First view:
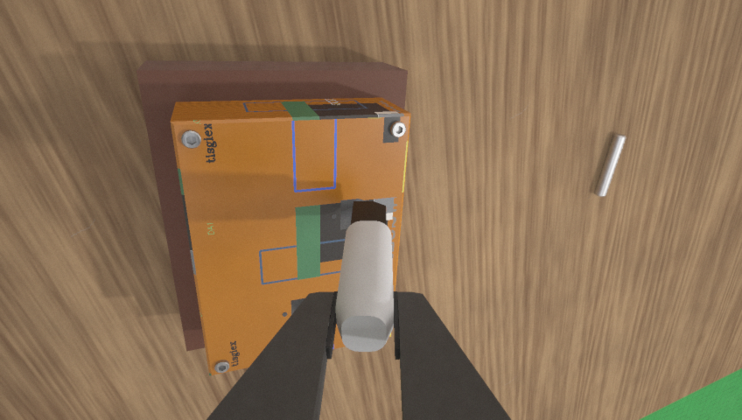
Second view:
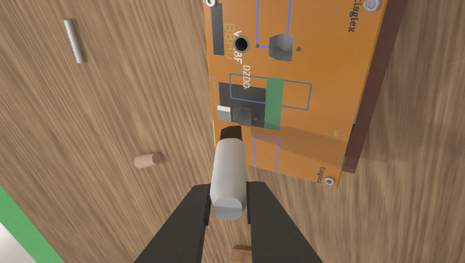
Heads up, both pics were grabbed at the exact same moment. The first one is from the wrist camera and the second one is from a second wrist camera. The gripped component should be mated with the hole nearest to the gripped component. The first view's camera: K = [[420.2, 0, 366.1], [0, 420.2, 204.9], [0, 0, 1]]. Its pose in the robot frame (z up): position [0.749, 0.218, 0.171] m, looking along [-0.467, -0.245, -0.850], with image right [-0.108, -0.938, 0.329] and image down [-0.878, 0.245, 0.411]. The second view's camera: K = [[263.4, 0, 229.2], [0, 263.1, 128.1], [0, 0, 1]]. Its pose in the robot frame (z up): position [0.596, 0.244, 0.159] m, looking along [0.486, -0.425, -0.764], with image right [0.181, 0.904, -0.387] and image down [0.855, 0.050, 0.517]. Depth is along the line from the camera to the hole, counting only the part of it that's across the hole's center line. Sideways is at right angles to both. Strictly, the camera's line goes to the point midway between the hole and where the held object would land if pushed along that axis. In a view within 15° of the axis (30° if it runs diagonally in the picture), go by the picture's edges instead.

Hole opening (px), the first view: (355, 213)
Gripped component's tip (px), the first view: (370, 215)
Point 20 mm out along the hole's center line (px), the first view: (372, 237)
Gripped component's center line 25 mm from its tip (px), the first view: (367, 256)
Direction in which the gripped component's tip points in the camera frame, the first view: [0.03, -0.49, 0.87]
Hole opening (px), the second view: (242, 116)
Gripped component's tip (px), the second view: (231, 135)
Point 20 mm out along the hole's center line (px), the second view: (229, 133)
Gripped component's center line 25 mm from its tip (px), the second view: (230, 160)
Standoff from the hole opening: 13.6 mm
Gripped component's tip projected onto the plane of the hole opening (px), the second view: (240, 123)
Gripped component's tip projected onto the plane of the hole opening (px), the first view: (358, 200)
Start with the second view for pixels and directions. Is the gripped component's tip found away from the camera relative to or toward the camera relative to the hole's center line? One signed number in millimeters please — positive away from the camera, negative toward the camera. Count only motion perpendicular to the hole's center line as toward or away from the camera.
5.3
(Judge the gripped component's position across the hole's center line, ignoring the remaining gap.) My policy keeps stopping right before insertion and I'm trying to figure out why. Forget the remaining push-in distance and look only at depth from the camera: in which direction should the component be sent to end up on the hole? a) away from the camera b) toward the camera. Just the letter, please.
b
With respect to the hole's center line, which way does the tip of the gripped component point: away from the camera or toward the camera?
Away
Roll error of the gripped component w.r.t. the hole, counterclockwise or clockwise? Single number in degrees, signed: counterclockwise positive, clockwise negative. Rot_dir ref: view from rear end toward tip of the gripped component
5
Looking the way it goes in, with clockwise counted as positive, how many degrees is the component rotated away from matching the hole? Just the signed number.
-5
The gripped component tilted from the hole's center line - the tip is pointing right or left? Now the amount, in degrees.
Left, 16°
